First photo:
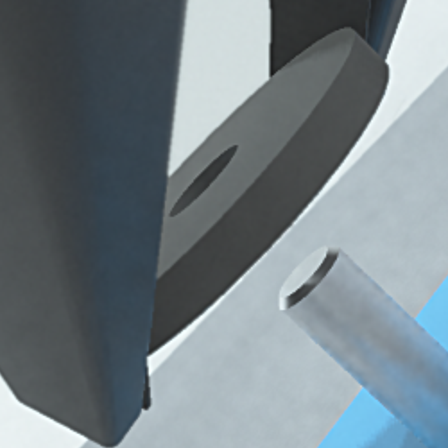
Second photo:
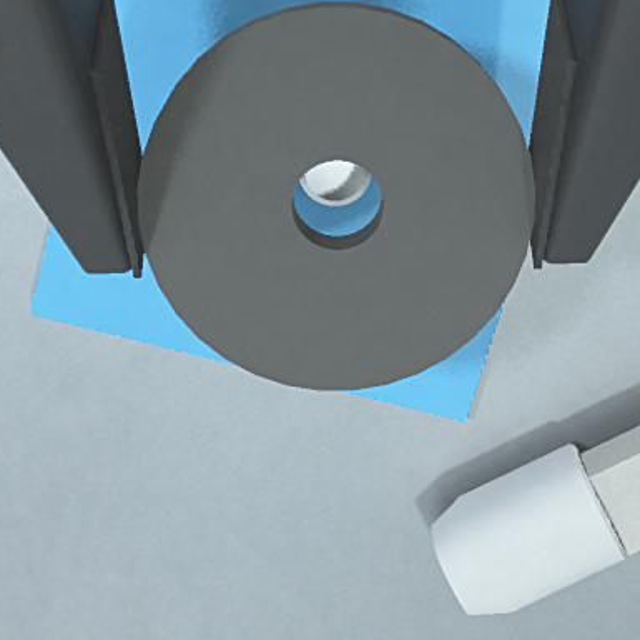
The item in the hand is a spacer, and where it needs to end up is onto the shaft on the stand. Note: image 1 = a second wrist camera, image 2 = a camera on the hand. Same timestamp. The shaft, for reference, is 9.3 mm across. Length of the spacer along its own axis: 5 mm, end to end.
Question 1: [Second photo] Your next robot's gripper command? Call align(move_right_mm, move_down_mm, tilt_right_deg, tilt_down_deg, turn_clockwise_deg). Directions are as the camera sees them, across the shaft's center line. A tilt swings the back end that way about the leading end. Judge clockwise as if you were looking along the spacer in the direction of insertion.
align(-0.2, -0.1, 0, 0, 0)
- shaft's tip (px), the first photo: (303, 272)
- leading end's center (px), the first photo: (239, 214)
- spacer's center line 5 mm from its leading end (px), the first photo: (206, 183)
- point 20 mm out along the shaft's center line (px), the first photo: (170, 145)
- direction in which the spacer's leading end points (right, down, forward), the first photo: [0.71, 0.68, 0.16]
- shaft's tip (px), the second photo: (335, 172)
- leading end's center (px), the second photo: (337, 193)
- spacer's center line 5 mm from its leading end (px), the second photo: (337, 204)
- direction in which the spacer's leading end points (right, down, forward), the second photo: [-0.05, -0.23, 0.97]
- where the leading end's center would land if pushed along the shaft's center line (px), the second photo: (336, 172)
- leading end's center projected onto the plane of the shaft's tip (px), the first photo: (301, 273)
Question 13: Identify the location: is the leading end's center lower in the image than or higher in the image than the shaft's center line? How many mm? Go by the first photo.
0.2 mm lower
